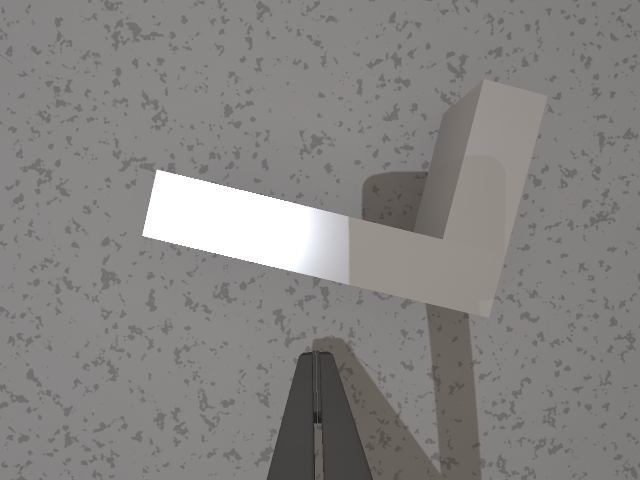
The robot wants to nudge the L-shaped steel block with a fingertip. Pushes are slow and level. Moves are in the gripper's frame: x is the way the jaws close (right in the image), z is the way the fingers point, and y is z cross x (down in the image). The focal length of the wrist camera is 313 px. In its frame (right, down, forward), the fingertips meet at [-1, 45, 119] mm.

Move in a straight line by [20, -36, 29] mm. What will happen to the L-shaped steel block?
It slides along with almost no turn.

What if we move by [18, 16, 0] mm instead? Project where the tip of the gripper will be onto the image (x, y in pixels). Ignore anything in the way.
[359, 375]

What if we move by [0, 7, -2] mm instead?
[317, 372]
